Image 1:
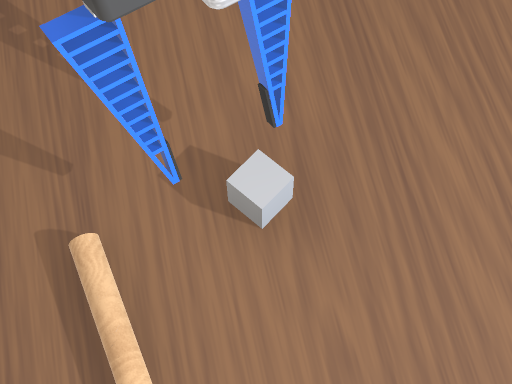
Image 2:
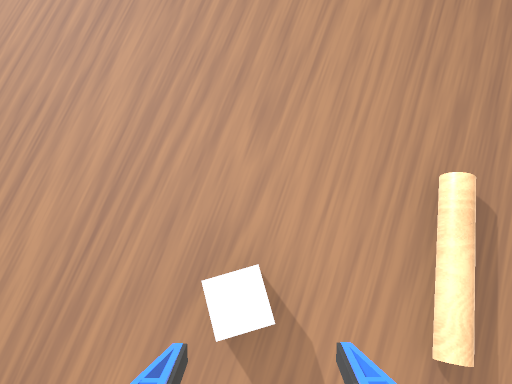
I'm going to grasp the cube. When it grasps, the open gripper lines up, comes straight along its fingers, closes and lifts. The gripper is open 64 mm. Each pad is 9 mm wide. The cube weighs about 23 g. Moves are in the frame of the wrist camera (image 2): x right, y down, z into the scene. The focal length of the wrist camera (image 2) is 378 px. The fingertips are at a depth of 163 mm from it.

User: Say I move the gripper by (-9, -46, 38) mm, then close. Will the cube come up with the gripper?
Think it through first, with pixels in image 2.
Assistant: Open fingertips: (183, 236) and (303, 235)
Their height above the table: 21 mm
Way in: clear.
Between the pads: nothing. They close 7 mm to the side of it.
Answer: No

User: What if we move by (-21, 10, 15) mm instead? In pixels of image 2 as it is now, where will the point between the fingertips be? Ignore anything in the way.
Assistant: (216, 361)
